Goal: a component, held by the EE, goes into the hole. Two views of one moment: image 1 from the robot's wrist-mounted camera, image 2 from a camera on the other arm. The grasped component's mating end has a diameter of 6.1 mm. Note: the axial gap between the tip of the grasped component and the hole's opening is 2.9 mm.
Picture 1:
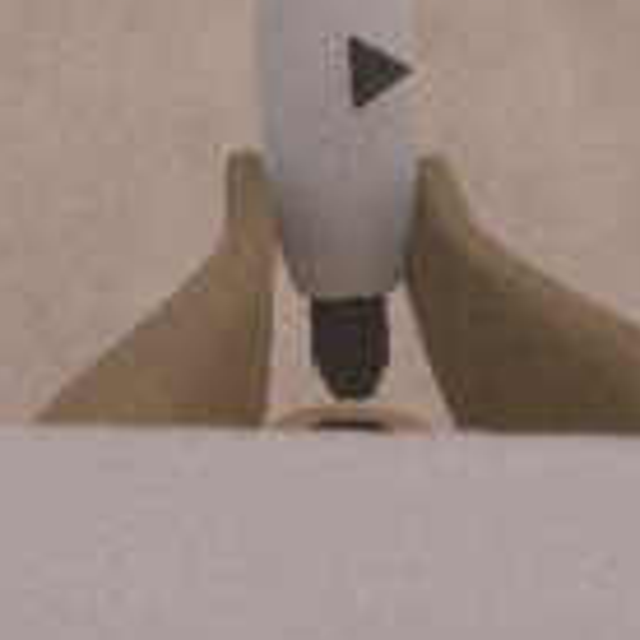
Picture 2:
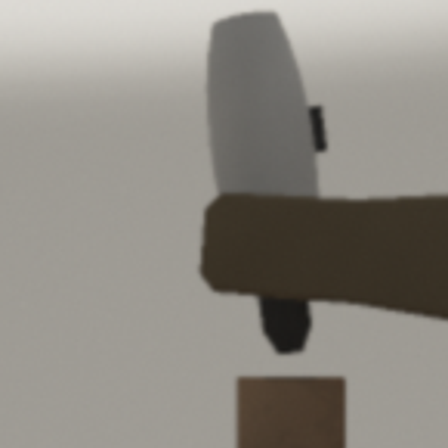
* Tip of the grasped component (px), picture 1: (353, 397)
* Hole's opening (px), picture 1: (353, 433)
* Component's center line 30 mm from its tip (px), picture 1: (330, 12)
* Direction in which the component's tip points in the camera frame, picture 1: [0.07, 0.99, 0.09]
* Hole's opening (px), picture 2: (291, 377)
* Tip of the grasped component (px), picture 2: (290, 353)
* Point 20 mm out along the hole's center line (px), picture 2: (292, 209)
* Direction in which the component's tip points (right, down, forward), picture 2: [0.15, 0.98, 0.14]
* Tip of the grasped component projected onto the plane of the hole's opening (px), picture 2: (290, 377)
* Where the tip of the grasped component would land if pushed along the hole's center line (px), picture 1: (352, 433)
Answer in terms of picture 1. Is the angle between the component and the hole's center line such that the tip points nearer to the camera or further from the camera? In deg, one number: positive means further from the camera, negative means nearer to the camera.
-6.9
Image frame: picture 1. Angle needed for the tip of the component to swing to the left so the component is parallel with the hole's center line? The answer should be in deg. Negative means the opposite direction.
+5.5
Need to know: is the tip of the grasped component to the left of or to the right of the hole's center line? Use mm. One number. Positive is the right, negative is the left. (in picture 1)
-0.1
